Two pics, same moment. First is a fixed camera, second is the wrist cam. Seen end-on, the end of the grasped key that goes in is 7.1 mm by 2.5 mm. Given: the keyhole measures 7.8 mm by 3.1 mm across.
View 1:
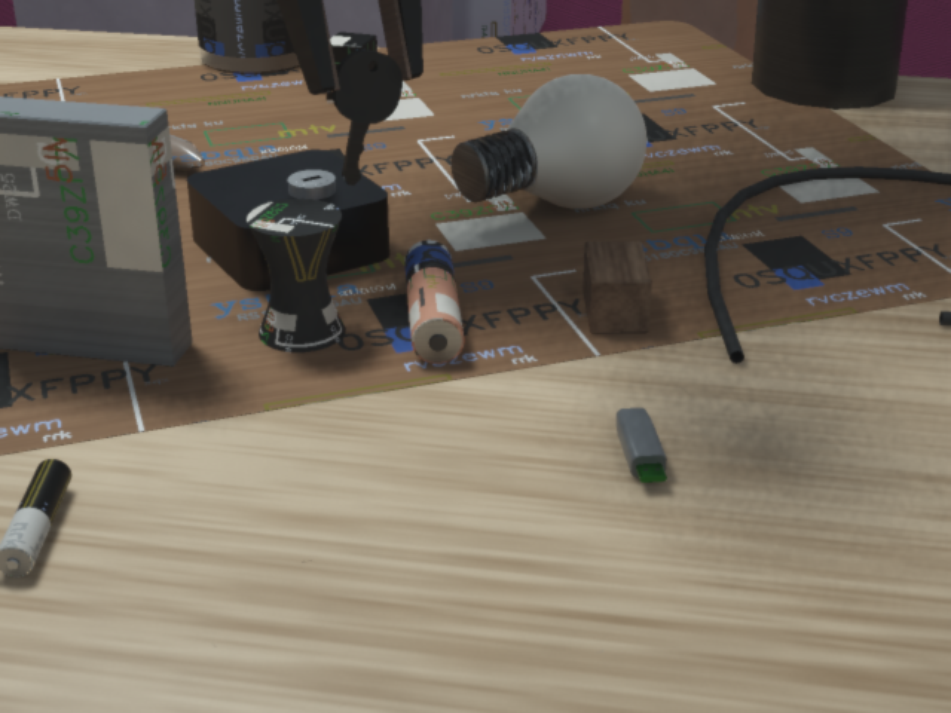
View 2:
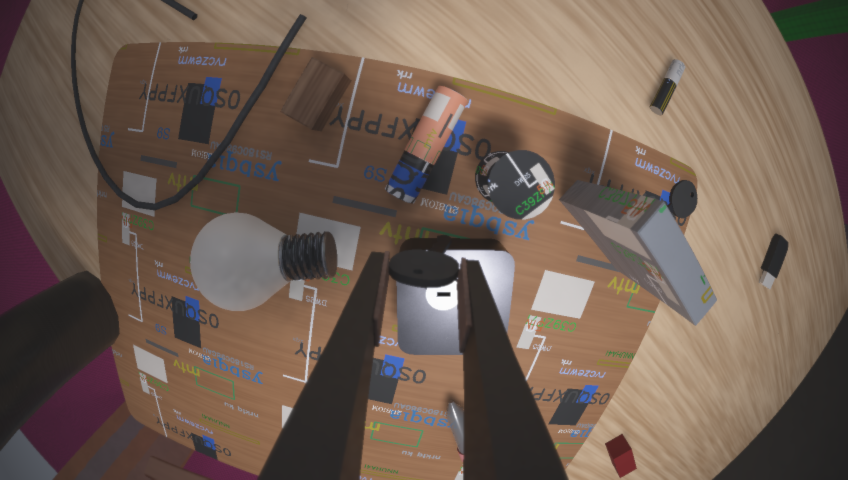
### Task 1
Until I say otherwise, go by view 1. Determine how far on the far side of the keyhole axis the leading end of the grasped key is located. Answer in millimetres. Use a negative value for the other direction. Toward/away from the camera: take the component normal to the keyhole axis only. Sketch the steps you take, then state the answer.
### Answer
View 1: tip at x=350, y=184, keyhole at x=311, y=178
View 2: tip at x=445, y=237, keyhole at x=443, y=294
Let g be the gap along the axis, d the offset away from view 1's camera, and s the offset to the right in view 1
s ≈ 14.6 mm
In view 1 it looks -2.8 mm out along the axis: 0.93 g + 0.37 d - 0.01 s = -2.8
In view 2 it looks -26.7 mm out along the axis: 0.4 g + 0.76 d - 0.52 s = -26.7
Solving: g = 9.0 mm, d = -29.9 mm
Answer: -29.9
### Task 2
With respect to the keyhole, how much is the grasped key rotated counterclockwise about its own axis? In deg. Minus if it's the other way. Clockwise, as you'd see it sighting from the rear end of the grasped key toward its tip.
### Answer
-4
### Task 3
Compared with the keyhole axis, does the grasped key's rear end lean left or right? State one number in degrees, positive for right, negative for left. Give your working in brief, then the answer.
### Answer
Tip at x=350, y=184
50 mm back along its center line: x=373, y=51
If it were straight, that would be at x=344, y=54
The difference has a component of 30.7 px right
At about 2.77 px/mm, that's 30.7 / 2.77 = 11.1 mm
Its rear end leans asin(11.1 / 50) = 13° that way, so its tip points left
Answer: 13
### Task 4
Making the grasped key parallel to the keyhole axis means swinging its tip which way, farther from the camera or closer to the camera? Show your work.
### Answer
If it were straight, the grasped key would be seen about 68° from end-on
It's seen about 80° from end-on
Its rear end leans 80 - 68 = 12° farther from the camera, so its tip points closer to the camera
Answer: Farther
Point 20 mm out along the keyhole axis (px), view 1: x=308, y=130
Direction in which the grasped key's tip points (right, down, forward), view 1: [-0.20, 0.94, 0.27]
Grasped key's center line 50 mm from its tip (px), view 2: x=413, y=282
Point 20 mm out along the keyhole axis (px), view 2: x=445, y=310
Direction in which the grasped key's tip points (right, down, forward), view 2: [0.28, -0.32, 0.90]
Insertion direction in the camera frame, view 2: [0.00, -0.25, 0.97]
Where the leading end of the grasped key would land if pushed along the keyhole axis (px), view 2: x=444, y=233
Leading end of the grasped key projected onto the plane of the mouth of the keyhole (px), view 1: x=351, y=206
